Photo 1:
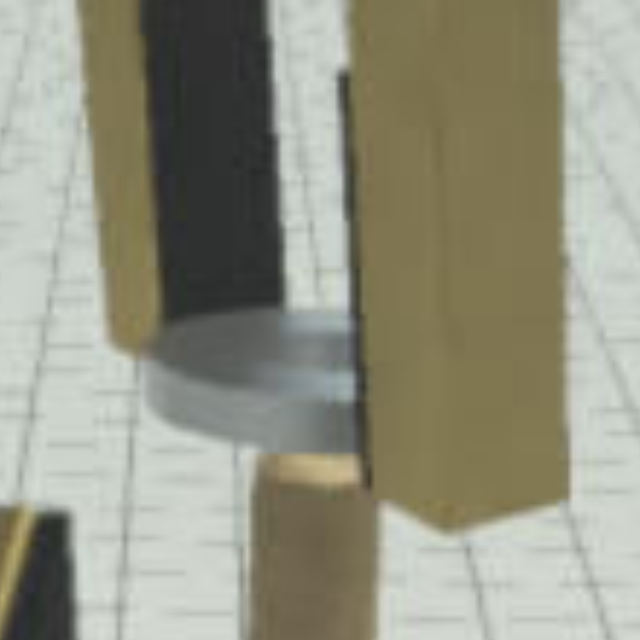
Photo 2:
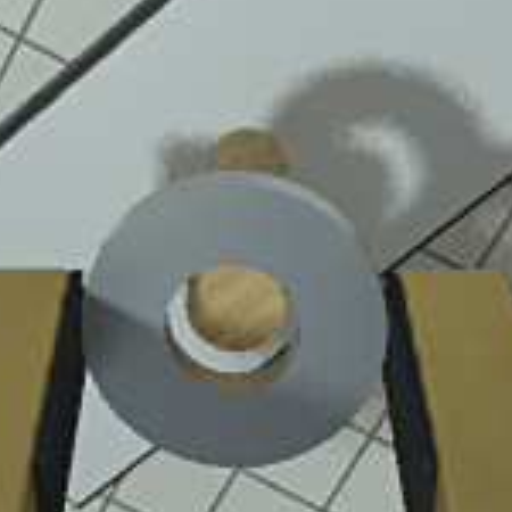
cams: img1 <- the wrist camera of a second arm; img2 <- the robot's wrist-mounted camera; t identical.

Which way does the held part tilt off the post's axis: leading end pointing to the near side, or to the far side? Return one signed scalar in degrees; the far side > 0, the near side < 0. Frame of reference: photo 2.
0
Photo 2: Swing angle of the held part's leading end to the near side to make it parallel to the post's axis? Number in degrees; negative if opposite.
0
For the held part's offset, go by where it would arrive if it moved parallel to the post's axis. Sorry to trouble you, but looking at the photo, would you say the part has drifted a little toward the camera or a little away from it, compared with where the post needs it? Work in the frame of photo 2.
toward
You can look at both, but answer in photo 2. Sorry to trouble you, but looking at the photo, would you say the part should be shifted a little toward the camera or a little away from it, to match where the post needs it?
away
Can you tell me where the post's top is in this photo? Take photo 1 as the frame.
(318, 466)
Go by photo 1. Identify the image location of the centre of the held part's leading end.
(334, 406)
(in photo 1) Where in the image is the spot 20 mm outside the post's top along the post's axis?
(329, 194)
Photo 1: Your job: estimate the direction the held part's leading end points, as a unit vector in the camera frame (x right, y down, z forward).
[-0.04, 0.98, 0.19]
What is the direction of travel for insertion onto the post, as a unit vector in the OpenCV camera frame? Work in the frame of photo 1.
[-0.04, 0.98, 0.20]
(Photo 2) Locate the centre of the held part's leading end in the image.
(233, 312)
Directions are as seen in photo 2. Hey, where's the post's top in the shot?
(234, 305)
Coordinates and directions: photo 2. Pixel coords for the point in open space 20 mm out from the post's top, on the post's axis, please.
(226, 398)
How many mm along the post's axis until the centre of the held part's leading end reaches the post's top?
4 mm
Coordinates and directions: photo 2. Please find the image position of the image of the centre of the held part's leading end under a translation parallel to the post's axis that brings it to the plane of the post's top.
(235, 294)
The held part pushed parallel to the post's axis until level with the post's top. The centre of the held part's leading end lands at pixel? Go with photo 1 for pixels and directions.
(332, 465)
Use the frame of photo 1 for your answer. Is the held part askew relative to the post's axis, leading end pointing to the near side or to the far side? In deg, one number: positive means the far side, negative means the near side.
0
